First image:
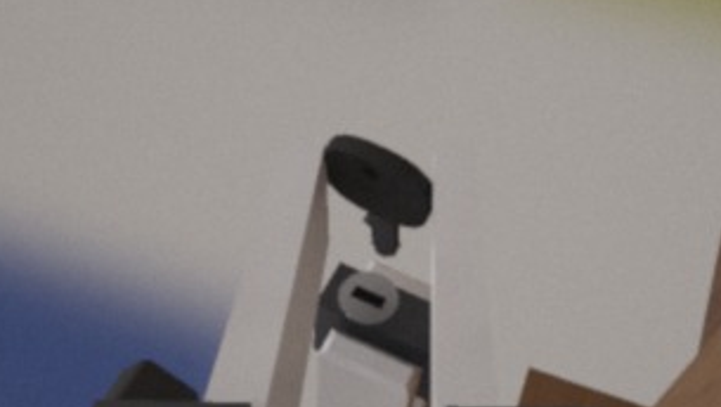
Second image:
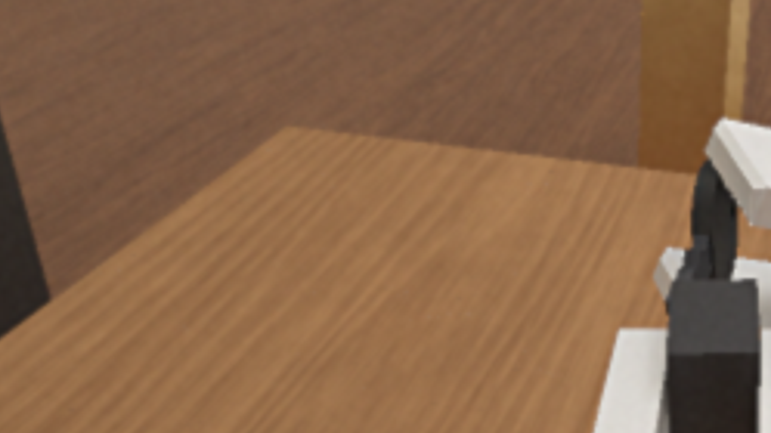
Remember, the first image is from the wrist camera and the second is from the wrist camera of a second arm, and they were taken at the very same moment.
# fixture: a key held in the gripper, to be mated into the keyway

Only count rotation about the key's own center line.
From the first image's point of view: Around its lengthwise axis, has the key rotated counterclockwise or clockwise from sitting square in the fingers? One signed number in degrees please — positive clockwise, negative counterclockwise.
26
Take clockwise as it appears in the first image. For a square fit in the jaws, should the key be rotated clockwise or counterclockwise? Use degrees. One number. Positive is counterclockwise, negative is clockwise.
26
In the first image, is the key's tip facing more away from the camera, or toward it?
Away
